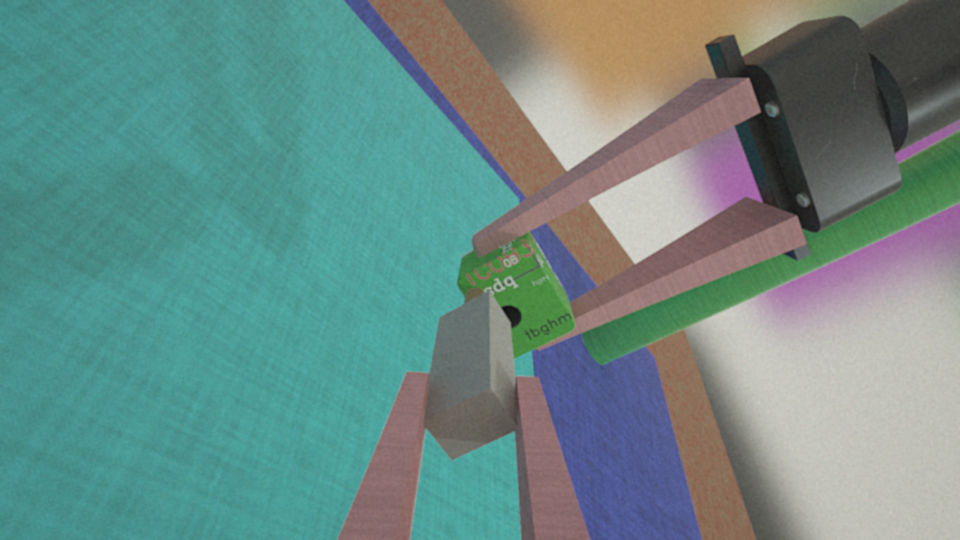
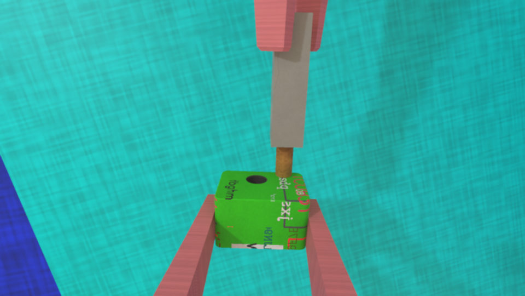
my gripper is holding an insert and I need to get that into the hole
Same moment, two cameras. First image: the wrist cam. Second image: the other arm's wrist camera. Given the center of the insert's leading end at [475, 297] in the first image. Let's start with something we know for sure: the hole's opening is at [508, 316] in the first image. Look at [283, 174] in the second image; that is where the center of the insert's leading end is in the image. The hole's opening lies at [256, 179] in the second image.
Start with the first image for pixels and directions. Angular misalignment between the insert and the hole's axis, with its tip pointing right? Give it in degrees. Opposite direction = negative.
-1
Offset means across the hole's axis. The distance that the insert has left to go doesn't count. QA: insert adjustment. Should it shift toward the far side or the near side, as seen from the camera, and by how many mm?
Far side, 8 mm
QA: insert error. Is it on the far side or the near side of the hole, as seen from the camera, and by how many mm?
Near side, 8 mm
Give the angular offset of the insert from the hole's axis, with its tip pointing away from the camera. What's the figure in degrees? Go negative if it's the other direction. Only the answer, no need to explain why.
0
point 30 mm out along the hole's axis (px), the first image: [509, 363]
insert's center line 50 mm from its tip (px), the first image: [472, 379]
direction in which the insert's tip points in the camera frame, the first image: [0.01, -0.40, 0.92]
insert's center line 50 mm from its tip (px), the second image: [289, 63]
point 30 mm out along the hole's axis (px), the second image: [258, 113]
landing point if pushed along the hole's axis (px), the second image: [283, 174]
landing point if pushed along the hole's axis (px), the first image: [475, 296]
